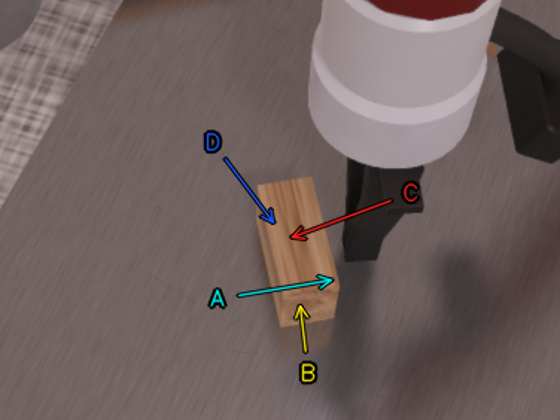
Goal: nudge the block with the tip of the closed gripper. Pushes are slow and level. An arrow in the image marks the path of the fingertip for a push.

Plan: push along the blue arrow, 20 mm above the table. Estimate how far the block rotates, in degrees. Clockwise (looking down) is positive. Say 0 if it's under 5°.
0
